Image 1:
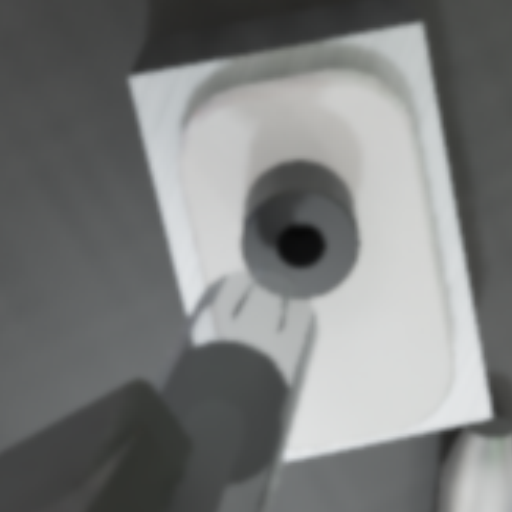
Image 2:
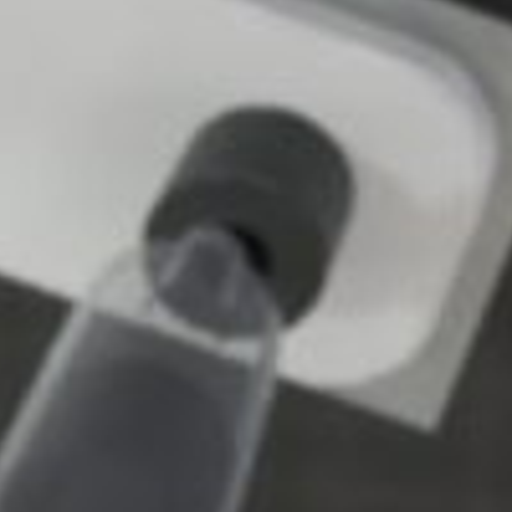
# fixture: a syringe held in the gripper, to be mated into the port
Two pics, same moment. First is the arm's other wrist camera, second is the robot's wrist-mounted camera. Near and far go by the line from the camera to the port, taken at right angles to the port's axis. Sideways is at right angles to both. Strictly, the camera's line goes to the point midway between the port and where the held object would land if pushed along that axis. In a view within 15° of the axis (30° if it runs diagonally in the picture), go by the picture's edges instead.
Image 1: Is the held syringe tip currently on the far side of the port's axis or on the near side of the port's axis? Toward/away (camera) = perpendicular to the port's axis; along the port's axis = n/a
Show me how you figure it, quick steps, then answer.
Image 1: tip at [273, 280], port at [300, 246]
Image 2: tip at [211, 256], port at [233, 260]
Let g be the gap along the axis, d the offset away from image 1's camera, and s the offset to the right in image 1
s ≈ -3.4 mm
In image 1 it looks 4.1 mm out along the axis: 0.35 g + 0.94 d + 0.03 s = 4.1
In image 2 it looks 0.4 mm out along the axis: 0.51 g - 0.09 d + 0.85 s = 0.4
Solving: g = 6.8 mm, d = 1.9 mm
Answer: Far side
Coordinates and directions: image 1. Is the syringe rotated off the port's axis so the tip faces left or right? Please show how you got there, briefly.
Tip at [273, 280]
50 mm back along its center line: [193, 481]
If it were straight, that would be at [271, 487]
The difference has a component of 78.5 px left
At about 11.46 px/mm, that's 78.5 / 11.46 = 6.8 mm
Its rear end leans asin(6.8 / 50) = 8° that way, so its tip points right
Answer: Right
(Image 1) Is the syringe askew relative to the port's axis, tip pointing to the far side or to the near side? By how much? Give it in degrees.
Far side, 1°
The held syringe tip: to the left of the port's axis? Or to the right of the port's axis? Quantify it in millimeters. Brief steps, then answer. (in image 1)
Tip at [273, 280], port at [300, 246]
Gap along the axis ≈ 6.9 mm
Pushed straight in, it lands at [274, 261]
Its miss has a component of 27.2 px left
Scale that way ≈ 7.93 px/mm
Offset = 27.2 / 7.93 = 3.4 mm
Answer: Left, 3.4 mm
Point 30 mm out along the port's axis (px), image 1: [305, 342]
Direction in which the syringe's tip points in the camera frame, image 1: [0.00, -0.28, 0.96]
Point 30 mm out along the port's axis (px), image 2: [136, 470]
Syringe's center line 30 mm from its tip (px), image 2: [140, 431]
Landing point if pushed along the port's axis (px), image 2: [231, 215]
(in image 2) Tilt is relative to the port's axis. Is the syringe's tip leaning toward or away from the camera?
It's leaning away from the camera.
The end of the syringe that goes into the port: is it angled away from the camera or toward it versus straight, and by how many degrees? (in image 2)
Away from the camera, 8°
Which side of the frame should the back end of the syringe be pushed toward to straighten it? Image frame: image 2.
Left
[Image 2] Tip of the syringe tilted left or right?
Left
